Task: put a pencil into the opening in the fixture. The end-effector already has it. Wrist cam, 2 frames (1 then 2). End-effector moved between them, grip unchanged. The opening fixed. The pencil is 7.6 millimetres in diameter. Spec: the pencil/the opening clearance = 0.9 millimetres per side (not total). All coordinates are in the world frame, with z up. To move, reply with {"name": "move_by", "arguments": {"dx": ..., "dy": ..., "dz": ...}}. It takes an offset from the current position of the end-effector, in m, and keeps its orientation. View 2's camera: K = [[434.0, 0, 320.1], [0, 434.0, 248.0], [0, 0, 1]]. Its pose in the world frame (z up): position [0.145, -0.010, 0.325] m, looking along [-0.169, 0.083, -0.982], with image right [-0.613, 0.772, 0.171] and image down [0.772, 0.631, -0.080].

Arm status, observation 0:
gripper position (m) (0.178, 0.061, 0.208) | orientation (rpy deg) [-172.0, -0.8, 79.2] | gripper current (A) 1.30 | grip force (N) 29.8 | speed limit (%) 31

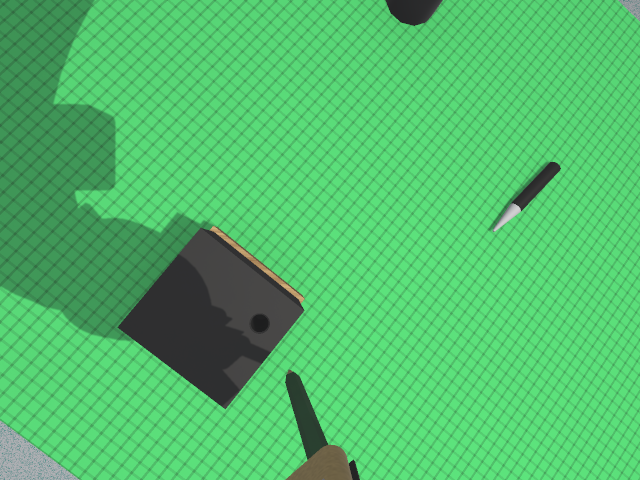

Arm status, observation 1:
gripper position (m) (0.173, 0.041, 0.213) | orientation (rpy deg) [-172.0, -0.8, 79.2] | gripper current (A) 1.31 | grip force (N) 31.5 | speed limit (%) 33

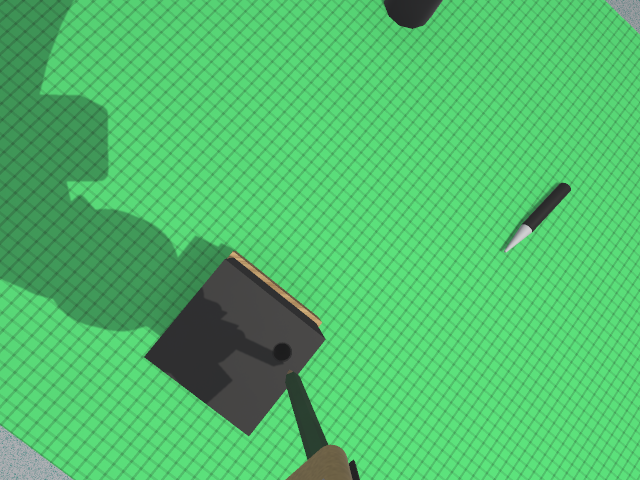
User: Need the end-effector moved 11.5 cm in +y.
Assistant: {"name": "move_by", "arguments": {"dx": 0.000, "dy": 0.115, "dz": 0.000}}
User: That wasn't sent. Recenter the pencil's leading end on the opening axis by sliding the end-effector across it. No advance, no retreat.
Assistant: {"name": "move_by", "arguments": {"dx": -0.003, "dy": -0.007, "dz": 0.000}}
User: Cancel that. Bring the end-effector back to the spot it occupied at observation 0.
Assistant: {"name": "move_by", "arguments": {"dx": 0.005, "dy": 0.020, "dz": -0.005}}
